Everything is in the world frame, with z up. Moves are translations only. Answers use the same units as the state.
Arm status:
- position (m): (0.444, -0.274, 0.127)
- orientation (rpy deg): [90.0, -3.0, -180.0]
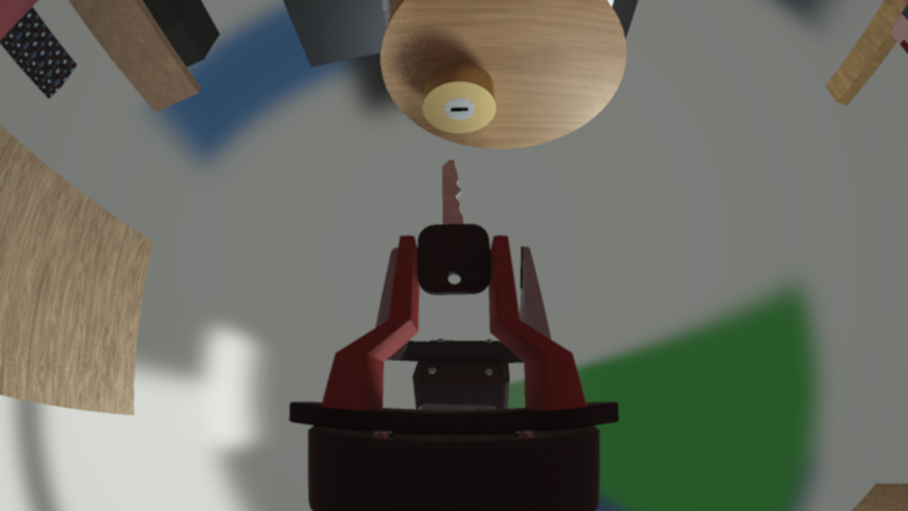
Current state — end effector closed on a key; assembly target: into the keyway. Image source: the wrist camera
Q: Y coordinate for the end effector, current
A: -0.274
